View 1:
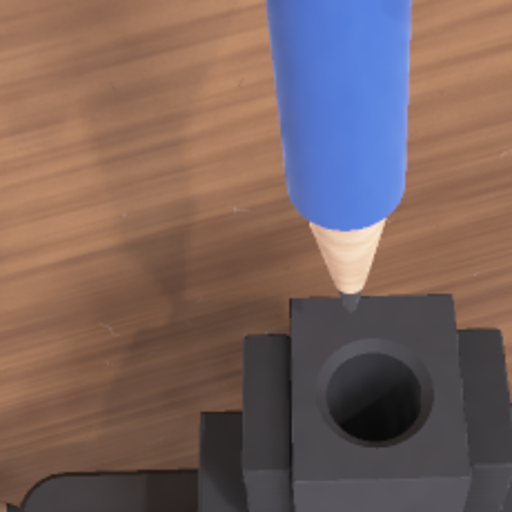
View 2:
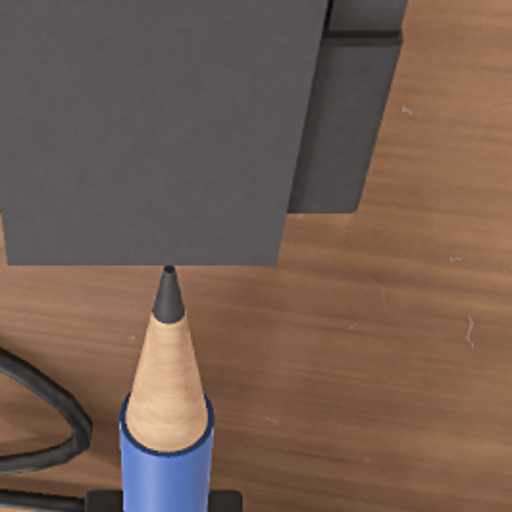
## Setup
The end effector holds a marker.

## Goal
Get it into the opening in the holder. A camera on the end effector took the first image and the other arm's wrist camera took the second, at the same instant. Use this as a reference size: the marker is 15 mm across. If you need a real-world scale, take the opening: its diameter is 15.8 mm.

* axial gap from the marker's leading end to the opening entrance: 23 mm
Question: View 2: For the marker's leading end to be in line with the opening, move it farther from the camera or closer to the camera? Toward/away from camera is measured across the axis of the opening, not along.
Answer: closer
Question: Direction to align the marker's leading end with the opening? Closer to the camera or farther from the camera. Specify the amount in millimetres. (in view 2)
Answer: 4 mm closer
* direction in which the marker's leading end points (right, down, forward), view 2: [-0.03, -0.58, -0.82]
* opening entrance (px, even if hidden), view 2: [143, 163]
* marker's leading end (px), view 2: [169, 268]
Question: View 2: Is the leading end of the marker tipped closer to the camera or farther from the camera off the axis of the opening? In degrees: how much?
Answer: 1° farther
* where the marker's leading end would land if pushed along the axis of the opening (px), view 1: [349, 372]
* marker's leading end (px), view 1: [350, 307]
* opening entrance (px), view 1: [374, 391]
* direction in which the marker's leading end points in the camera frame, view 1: [0.05, 0.53, 0.84]
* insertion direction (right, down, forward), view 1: [0.02, 0.55, 0.83]
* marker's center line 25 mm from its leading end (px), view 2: [167, 378]
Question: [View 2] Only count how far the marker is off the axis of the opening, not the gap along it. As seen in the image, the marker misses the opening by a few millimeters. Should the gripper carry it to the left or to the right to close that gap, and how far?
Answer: To the left, 4 mm
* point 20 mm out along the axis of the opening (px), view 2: [139, 277]
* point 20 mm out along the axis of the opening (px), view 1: [378, 335]
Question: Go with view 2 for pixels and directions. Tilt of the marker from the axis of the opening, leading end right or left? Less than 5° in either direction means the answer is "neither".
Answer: neither
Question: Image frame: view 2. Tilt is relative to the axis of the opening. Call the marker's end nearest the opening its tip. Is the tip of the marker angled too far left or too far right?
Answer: Too far left
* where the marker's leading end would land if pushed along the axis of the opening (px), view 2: [178, 141]
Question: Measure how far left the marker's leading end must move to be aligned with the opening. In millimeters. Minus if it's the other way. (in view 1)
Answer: -4
